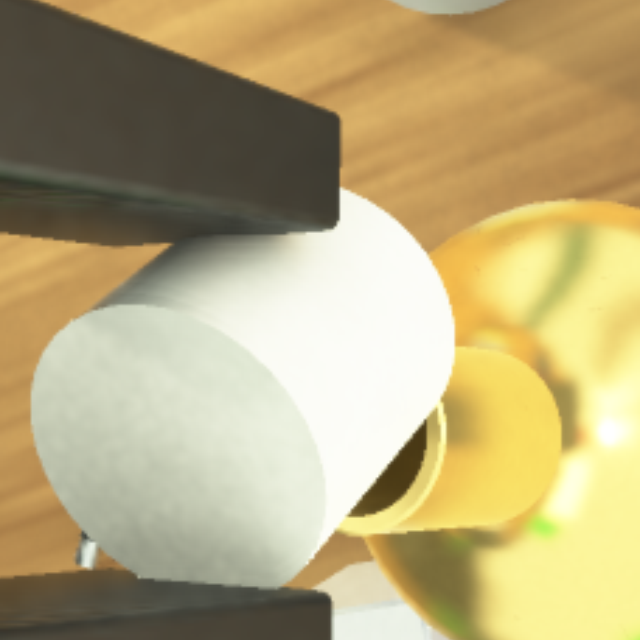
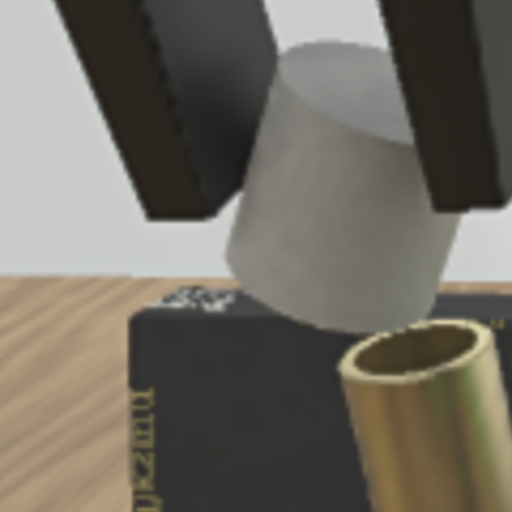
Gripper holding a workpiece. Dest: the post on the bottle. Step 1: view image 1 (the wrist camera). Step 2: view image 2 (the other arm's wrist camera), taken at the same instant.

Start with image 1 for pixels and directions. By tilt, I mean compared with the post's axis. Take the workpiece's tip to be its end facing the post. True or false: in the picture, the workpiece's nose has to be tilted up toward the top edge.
False
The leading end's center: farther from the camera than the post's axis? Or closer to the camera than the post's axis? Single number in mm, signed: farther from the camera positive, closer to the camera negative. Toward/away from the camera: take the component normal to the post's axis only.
-1
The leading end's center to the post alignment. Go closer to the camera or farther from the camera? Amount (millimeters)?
1 mm farther
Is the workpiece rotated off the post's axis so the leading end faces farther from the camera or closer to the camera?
farther
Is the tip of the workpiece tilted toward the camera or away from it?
away
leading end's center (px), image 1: (319, 315)
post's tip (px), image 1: (353, 434)
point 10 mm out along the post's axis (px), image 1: (261, 432)
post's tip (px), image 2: (416, 349)
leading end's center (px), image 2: (329, 278)
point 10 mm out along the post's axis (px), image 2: (389, 230)
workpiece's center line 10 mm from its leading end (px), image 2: (363, 168)
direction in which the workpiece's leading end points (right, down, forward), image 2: [-0.36, 0.84, 0.41]
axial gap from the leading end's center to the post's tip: 6 mm
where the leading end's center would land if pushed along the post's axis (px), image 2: (345, 346)
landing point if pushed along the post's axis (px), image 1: (370, 323)
